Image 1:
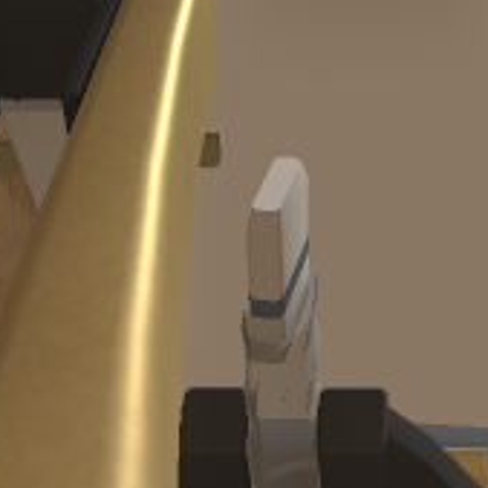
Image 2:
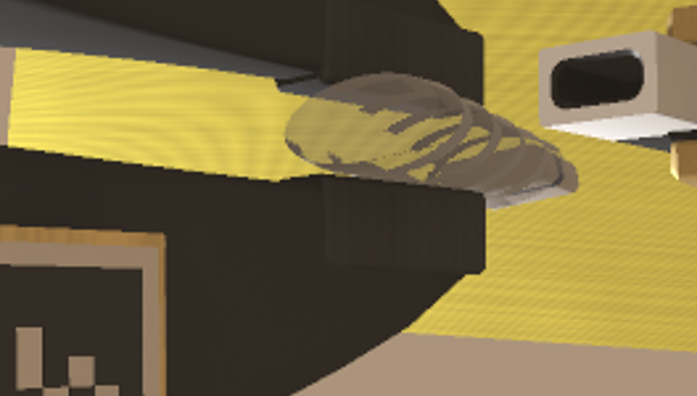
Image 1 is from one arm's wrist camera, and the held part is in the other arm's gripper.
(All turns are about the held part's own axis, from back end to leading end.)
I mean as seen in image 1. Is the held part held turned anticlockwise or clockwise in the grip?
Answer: Clockwise
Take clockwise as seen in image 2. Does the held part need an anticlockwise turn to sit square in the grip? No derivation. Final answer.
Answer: No
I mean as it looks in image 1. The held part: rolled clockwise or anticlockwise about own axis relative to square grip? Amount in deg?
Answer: 10 degrees clockwise
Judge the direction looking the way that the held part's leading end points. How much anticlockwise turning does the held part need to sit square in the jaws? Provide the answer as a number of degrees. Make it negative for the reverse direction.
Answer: -10
